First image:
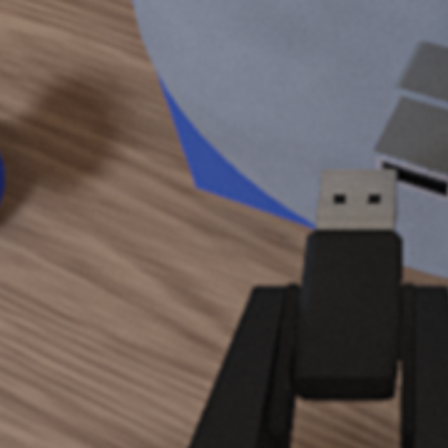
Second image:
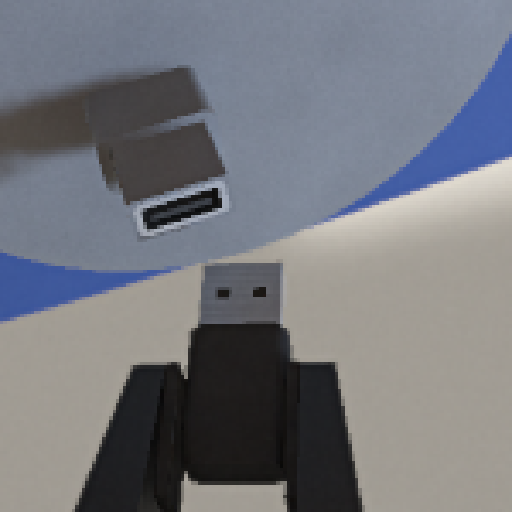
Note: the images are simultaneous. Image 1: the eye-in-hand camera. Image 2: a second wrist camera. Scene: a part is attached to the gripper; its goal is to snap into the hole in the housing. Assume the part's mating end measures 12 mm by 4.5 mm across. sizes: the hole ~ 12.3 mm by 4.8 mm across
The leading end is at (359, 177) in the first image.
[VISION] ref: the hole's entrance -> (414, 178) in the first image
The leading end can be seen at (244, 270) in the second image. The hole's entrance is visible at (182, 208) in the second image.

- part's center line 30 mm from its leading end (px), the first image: (347, 361)
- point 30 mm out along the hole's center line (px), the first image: (341, 338)
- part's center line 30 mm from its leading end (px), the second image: (235, 449)
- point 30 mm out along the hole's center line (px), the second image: (243, 364)
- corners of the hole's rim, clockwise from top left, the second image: (140, 210), (218, 186), (222, 207), (146, 231)
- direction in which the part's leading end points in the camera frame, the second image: [0.00, -0.66, 0.75]
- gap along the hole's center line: 8 mm
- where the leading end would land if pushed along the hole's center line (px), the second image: (228, 233)
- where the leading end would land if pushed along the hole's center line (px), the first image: (379, 138)
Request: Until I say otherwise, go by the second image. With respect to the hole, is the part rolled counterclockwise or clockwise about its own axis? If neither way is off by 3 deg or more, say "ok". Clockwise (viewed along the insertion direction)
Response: ok
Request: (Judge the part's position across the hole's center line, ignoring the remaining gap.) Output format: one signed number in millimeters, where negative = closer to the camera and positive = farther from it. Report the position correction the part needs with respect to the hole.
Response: -9
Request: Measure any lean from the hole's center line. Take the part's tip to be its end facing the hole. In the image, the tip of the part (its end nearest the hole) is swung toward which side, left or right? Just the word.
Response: right
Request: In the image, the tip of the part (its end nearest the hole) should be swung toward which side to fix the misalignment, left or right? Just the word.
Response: left
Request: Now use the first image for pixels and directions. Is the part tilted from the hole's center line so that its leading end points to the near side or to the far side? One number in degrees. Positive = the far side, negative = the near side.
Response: 9
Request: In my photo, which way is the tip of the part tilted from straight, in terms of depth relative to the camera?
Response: Away from the camera
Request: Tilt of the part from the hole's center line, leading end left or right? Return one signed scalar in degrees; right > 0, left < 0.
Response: -19
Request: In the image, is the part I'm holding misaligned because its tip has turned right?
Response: No
